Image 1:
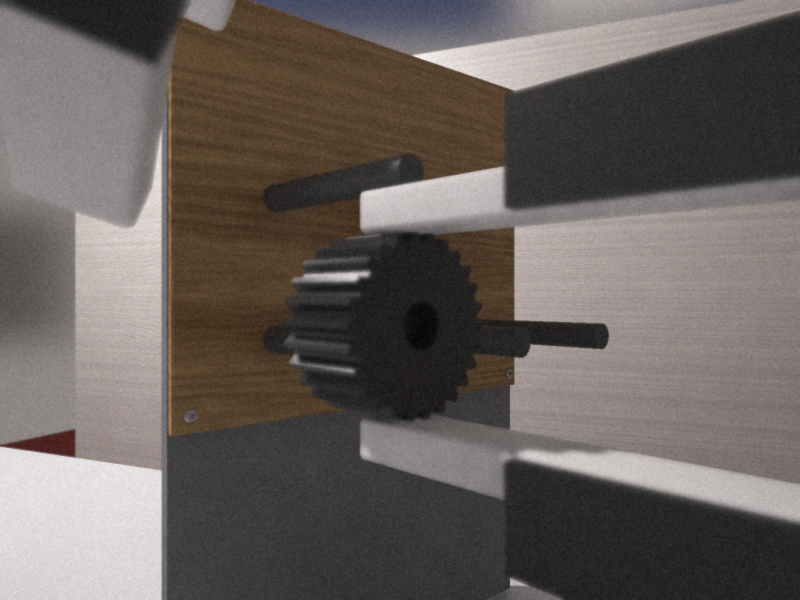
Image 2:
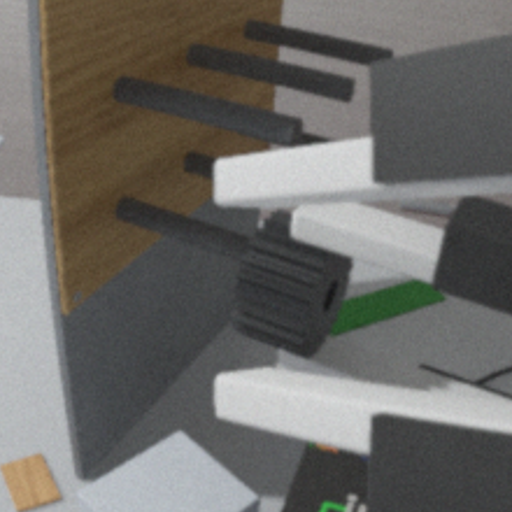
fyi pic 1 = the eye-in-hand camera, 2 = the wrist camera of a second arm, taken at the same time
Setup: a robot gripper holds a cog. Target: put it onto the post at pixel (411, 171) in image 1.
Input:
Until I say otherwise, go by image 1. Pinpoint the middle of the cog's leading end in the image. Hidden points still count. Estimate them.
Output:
[354, 322]

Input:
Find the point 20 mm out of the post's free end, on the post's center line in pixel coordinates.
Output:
[470, 159]

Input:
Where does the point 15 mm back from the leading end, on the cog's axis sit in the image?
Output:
[397, 325]

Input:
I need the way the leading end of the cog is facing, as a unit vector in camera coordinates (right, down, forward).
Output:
[-0.68, 0.00, 0.74]

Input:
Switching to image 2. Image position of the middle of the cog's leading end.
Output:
[262, 272]

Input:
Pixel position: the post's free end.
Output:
[297, 133]

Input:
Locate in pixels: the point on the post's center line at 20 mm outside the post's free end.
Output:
[359, 150]

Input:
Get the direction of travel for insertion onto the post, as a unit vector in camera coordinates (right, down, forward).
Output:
[-0.89, -0.30, 0.35]

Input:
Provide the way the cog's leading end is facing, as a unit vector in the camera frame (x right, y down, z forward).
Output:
[-0.89, -0.30, 0.35]

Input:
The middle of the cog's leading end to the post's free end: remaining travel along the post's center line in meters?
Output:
0.0014 m

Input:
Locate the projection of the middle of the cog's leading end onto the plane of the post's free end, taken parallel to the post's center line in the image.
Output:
[257, 270]

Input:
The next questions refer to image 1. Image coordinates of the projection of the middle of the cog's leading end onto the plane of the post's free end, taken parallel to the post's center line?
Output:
[350, 322]

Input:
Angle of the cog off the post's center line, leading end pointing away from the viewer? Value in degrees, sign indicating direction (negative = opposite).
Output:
0

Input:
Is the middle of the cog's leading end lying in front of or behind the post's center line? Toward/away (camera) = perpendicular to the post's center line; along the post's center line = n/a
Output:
in front

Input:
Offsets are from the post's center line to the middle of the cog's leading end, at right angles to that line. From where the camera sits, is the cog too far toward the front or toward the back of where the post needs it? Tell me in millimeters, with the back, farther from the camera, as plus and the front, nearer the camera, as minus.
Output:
-24.3 mm
